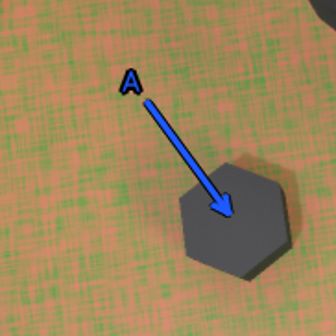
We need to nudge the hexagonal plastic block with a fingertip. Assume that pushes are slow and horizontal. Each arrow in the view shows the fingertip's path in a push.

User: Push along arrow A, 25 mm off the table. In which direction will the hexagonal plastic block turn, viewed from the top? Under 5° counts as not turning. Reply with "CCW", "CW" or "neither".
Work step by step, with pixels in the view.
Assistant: The push goes from [147, 102] to [228, 212].
In the view, it goes mostly down.
The center of mass is at [237, 223].
The push's line passes through the center of mass.
Pushing down, through the center of mass, slides it with almost no turn.
Answer: neither
